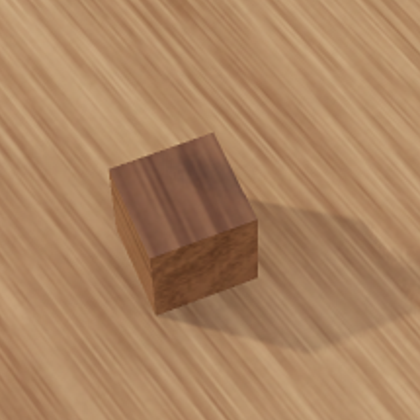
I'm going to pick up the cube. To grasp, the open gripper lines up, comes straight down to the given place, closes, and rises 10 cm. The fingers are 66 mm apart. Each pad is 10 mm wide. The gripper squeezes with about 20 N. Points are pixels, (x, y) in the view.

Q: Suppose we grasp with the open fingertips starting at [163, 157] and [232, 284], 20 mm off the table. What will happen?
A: It's held firmly, and lifts cleanly.
